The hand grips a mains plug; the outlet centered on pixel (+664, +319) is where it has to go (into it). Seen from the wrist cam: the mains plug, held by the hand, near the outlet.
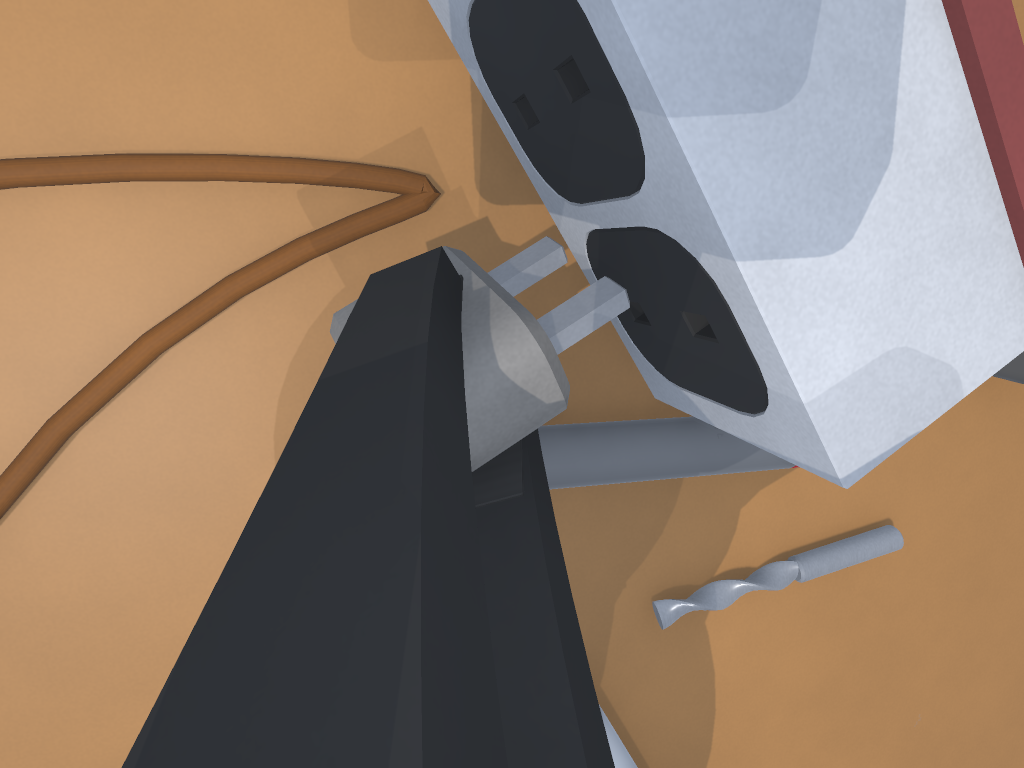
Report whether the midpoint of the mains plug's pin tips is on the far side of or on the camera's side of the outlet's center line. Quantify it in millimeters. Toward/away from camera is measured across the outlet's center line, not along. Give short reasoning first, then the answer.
Leading end at (587, 267), outlet at (664, 319)
Gap along the axis ≈ 3.0 mm
Pushed straight in, it lands at (599, 258)
Its miss has a component of 18.6 px away from the camera
Scale that way ≈ 1.88 px/mm
Offset = 18.6 / 1.88 = 9.9 mm
=> 9.9 mm to the far side
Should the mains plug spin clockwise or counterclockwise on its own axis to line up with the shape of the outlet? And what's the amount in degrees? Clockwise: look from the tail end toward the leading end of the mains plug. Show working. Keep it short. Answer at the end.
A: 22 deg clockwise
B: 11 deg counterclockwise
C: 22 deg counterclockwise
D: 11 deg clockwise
Across its leading end, its midline runs from (584, 259) to (589, 275)
Matched to the outlet, that would run from (582, 258) to (591, 276)
So it's rolled about 22° clockwise
=> C
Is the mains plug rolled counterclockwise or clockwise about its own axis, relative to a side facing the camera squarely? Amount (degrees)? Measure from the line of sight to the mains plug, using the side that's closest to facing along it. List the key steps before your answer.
Across its leading end, its midline runs from (584, 259) to (589, 275)
Square to the camera, that would run from (581, 258) to (592, 276)
So it's rolled about 36° clockwise
=> 36 deg clockwise
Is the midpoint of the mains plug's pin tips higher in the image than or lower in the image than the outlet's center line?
Higher
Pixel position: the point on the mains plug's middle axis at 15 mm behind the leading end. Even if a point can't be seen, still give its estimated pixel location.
(521, 309)
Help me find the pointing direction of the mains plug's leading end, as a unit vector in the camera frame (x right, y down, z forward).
[0.83, -0.54, 0.12]
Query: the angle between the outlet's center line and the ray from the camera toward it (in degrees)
70
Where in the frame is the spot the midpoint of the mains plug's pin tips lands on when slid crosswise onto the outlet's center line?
(651, 328)
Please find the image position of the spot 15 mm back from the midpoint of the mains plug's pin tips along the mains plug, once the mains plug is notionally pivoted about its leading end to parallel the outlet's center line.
(523, 312)
